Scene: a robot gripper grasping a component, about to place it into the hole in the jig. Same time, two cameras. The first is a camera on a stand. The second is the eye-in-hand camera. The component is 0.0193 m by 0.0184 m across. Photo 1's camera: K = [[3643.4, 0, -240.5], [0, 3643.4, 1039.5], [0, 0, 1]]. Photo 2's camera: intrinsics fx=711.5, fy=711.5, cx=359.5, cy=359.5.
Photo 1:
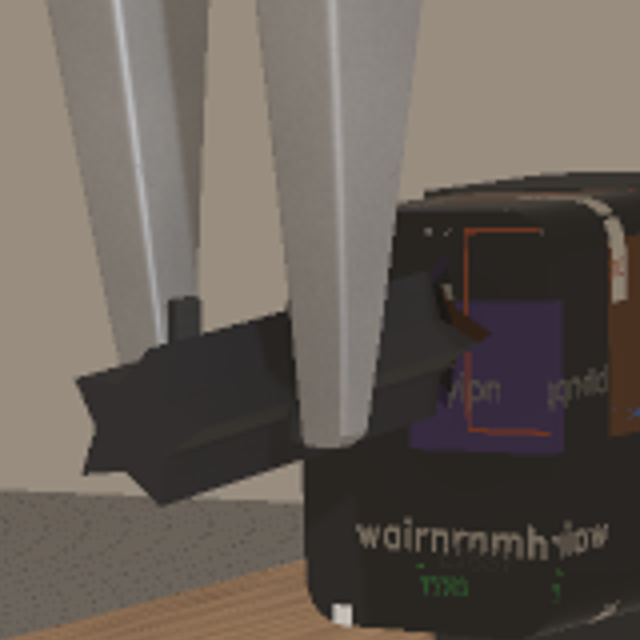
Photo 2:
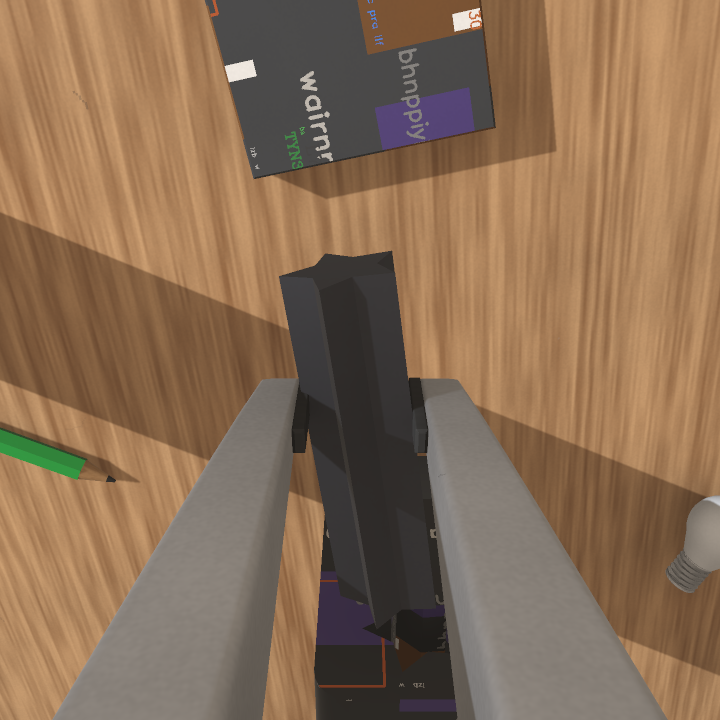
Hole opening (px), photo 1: (426, 332)
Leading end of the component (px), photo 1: (411, 343)
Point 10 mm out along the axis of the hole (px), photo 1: (380, 340)
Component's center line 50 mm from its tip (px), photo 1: (207, 405)
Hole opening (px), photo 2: (416, 628)
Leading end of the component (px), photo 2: (391, 590)
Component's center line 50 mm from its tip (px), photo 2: (356, 361)
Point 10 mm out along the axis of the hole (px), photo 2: (418, 591)
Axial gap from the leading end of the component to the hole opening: 10 mm
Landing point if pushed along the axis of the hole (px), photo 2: (390, 627)
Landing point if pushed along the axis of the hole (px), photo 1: (457, 335)

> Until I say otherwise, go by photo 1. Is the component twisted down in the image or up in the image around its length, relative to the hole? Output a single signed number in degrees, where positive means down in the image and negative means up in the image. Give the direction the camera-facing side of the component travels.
0

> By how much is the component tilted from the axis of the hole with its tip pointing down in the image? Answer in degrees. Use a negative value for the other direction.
-4

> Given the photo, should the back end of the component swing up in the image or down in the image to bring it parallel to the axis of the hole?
Up

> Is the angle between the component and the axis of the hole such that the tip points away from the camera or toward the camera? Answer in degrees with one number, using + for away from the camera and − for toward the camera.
7

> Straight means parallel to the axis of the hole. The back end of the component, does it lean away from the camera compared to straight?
No

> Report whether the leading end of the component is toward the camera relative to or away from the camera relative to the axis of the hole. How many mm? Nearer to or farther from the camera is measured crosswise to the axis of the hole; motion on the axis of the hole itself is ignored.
Toward, 5 mm
